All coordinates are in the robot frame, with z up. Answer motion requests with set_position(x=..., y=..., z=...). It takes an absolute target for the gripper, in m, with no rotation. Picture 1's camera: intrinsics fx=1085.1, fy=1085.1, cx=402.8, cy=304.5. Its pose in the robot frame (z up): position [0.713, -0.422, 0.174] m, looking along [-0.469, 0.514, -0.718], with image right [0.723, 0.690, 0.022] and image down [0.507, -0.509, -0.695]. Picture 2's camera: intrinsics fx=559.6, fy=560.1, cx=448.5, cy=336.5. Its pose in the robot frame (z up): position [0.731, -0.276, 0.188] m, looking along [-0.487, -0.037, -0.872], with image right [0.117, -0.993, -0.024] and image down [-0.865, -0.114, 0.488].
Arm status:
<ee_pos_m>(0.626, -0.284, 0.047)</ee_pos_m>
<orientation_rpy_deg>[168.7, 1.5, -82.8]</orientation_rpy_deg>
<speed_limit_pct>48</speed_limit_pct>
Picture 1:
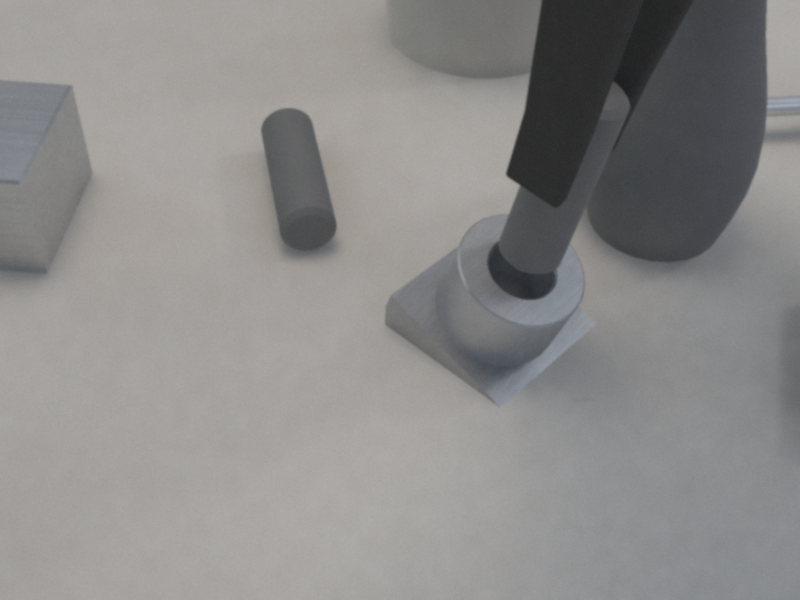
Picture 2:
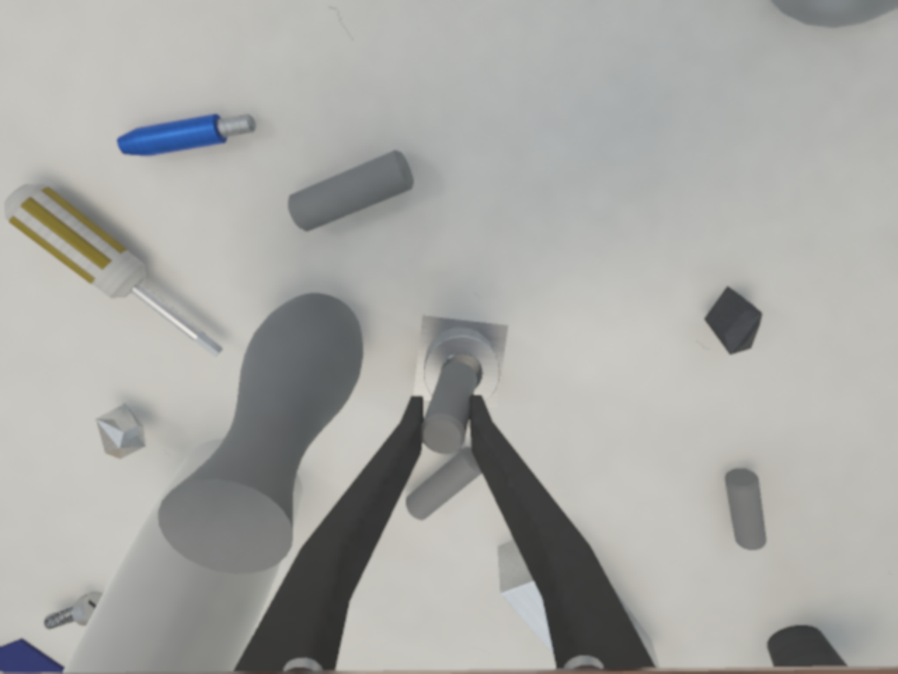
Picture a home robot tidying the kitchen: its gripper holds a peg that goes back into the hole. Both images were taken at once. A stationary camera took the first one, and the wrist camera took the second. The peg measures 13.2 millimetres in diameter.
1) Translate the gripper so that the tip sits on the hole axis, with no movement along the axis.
set_position(x=0.627, y=-0.285, z=0.047)
